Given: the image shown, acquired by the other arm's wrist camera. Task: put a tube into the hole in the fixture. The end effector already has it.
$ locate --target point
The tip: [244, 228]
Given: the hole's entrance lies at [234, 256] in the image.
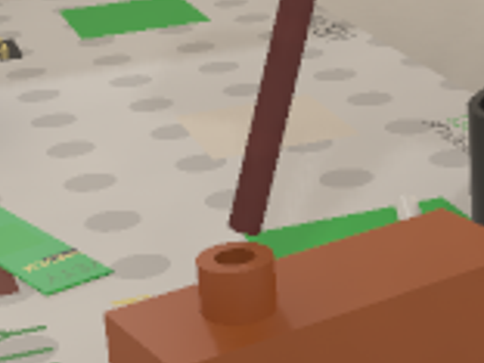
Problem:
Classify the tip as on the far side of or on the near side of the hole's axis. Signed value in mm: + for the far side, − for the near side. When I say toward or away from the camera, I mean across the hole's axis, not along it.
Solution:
6.8
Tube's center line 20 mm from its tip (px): [270, 116]
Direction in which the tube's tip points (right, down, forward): [-0.22, 0.95, 0.23]
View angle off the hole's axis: 66.9 degrees
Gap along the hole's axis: 2.0 mm
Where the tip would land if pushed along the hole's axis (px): [245, 239]
